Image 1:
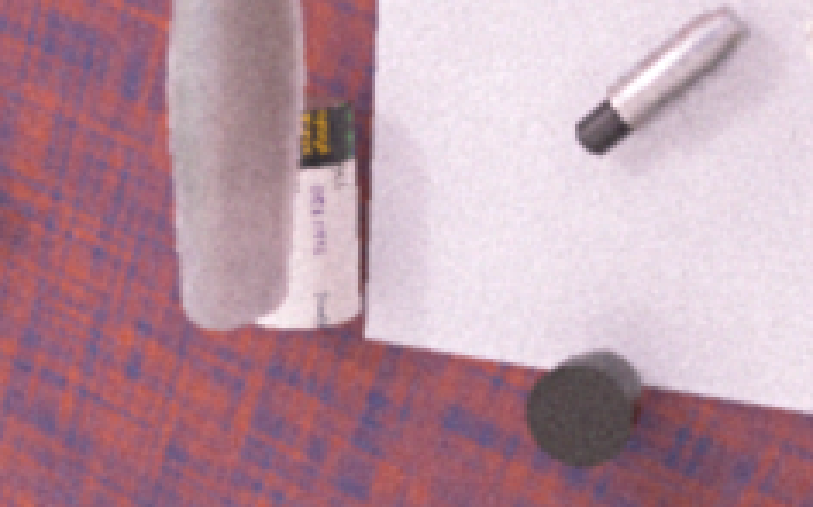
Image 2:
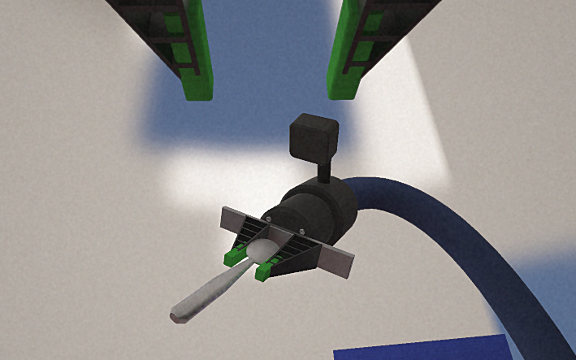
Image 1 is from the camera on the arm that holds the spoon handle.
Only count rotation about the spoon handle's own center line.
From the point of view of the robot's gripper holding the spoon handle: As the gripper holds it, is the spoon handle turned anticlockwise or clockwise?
Anticlockwise

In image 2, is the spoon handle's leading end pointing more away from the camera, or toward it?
Toward
